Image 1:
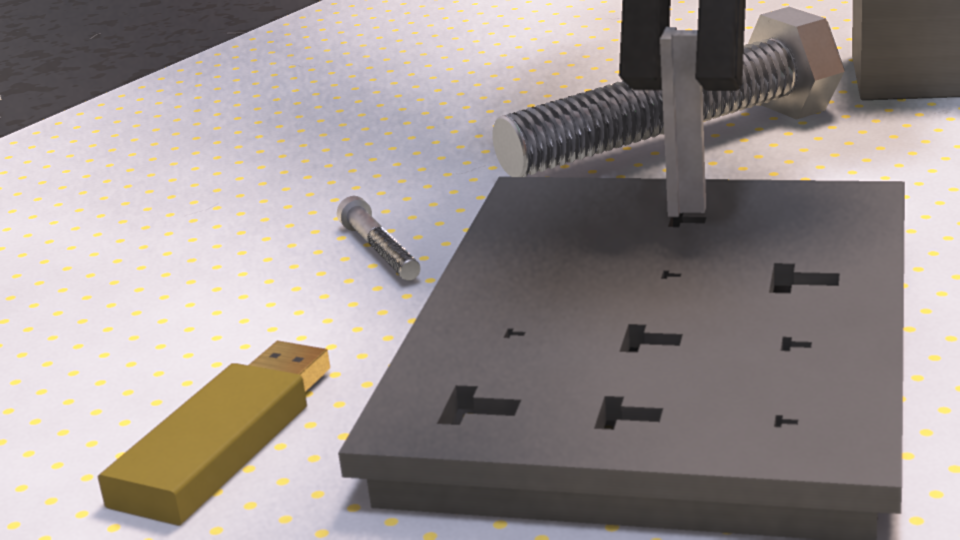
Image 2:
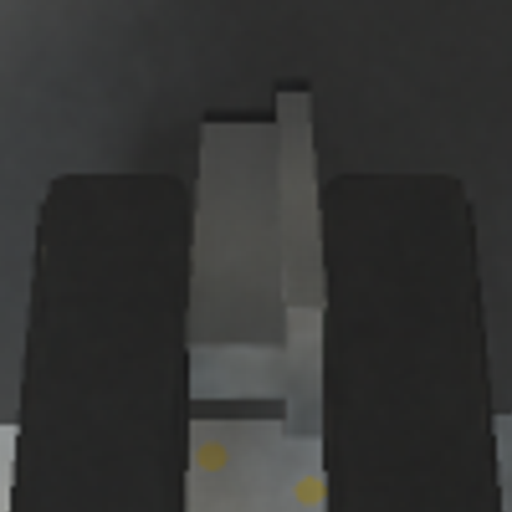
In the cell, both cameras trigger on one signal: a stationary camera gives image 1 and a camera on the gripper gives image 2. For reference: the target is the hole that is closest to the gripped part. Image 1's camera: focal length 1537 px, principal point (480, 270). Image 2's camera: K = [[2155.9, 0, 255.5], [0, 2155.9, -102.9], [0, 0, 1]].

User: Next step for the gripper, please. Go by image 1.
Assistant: It's lined up and straight, so push it straight in.
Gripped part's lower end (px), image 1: (687, 210)
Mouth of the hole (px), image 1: (687, 219)
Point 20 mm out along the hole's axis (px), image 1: (684, 130)
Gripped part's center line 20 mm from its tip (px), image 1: (684, 120)
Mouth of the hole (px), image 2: (256, 131)
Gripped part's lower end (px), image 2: (255, 141)
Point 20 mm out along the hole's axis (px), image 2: (256, 233)
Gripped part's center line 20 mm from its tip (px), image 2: (255, 245)
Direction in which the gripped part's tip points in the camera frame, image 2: [0.00, -0.20, 0.98]
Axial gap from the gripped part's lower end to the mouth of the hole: 2.2 mm
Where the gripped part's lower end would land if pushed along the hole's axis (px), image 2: (255, 131)
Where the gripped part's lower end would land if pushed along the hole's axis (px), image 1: (688, 219)
